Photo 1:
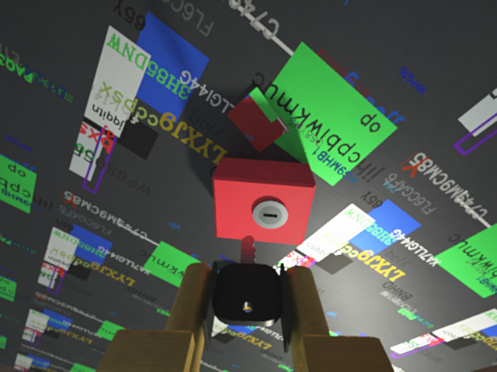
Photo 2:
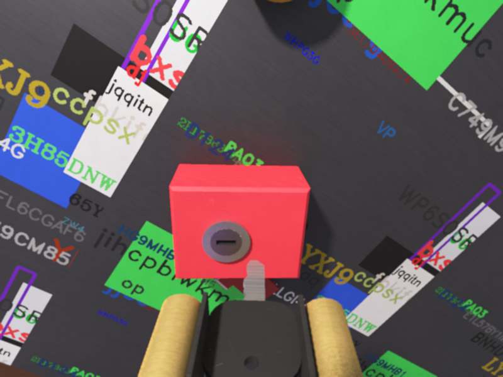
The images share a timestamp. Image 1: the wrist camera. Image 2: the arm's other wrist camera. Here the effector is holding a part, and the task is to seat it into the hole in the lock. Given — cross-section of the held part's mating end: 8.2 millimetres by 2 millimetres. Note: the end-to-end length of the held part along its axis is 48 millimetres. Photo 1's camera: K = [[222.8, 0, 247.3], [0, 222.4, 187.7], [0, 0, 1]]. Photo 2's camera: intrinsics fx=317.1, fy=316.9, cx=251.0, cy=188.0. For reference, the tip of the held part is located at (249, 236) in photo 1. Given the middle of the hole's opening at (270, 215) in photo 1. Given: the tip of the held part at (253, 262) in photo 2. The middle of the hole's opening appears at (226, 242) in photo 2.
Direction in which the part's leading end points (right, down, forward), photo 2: [0.02, -0.46, 0.89]
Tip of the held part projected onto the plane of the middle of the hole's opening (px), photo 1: (252, 217)
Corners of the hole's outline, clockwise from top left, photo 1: (263, 213), (277, 214), (277, 217), (263, 216)
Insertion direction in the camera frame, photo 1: [0.10, -0.51, 0.85]
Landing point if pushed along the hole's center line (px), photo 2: (251, 237)

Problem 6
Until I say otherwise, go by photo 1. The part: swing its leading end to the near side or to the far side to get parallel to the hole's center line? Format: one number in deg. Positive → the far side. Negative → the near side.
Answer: -3.9
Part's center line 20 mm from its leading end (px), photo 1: (248, 264)
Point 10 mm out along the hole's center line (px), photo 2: (225, 255)
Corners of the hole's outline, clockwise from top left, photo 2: (216, 240), (236, 240), (235, 244), (216, 244)

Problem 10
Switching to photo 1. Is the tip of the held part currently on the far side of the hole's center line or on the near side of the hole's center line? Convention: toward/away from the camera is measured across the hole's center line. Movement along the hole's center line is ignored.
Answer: Far side
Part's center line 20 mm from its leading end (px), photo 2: (252, 301)
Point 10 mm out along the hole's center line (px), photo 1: (270, 226)

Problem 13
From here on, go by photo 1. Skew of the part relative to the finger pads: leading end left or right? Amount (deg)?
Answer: 0.0°

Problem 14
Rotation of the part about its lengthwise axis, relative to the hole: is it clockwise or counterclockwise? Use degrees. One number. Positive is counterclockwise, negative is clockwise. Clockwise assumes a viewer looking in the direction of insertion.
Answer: 1.4
